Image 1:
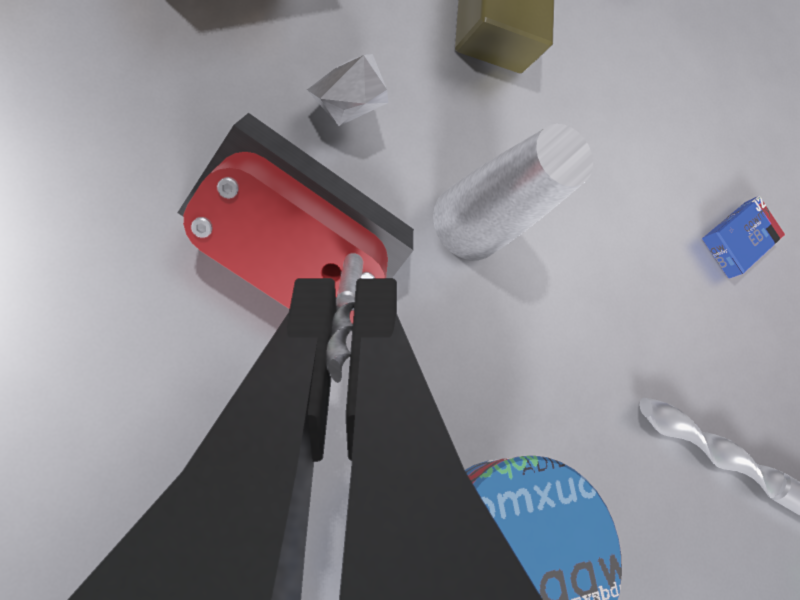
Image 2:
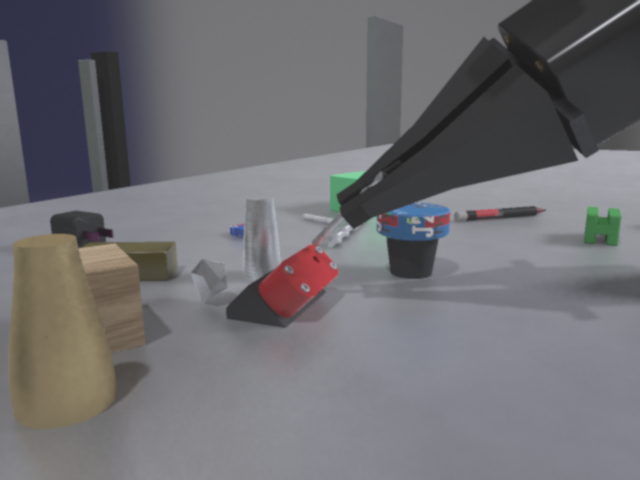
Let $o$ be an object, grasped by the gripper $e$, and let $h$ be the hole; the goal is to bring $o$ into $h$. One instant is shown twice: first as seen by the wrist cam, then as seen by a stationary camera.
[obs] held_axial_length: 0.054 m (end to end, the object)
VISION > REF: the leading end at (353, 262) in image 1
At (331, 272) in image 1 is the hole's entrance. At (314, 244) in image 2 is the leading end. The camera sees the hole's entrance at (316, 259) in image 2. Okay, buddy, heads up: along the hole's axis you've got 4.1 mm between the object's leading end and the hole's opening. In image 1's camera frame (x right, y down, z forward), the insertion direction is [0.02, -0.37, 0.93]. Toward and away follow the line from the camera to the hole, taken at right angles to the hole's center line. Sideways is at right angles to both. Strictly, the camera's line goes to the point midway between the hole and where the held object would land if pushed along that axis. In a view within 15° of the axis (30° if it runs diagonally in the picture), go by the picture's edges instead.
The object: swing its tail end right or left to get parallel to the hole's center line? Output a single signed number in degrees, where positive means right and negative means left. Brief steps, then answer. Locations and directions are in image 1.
Leading end at (353, 262)
50 mm back along its center line: (337, 359)
If it were straight, that would be at (332, 359)
The difference has a component of 4.9 px right
At about 5.82 px/mm, that's 4.9 / 5.82 = 0.8 mm
Its tail end leans asin(0.8 / 50) = 1° that way, so its leading end points left
=> -1
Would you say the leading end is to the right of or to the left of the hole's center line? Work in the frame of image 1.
Right
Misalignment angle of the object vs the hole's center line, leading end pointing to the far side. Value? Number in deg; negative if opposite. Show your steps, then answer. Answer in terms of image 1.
Leading end at (353, 262)
50 mm back along its center line: (337, 359)
If it were straight, that would be at (332, 359)
The difference has a component of 1.2 px to the near side
At about 5.19 px/mm, that's 1.2 / 5.19 = 0.2 mm
Its tail end leans asin(0.2 / 50) = 0° that way
=> 0
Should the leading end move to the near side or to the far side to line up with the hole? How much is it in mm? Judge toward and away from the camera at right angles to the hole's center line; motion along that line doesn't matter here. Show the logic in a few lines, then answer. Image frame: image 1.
Image 1: leading end at (353, 262), hole at (331, 272)
Image 2: leading end at (314, 244), hole at (316, 259)
Let g be the gap along the axis, d the offset away from image 1's camera, and s the offset to the right in image 1
s ≈ 4.4 mm
In image 1 it looks -3.8 mm out along the axis: 0.36 g + 0.93 d - 0.03 s = -3.8
In image 2 it looks 4.8 mm out along the axis: 0.89 g + 0.13 d + 0.43 s = 4.8
Solving: g = 4.1 mm, d = -5.5 mm
=> 5.5 mm to the far side
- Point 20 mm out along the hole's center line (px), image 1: (322, 305)
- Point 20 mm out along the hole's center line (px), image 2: (341, 235)
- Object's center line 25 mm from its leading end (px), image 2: (345, 213)
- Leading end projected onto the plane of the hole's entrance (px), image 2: (309, 249)
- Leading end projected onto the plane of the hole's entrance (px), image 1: (354, 256)
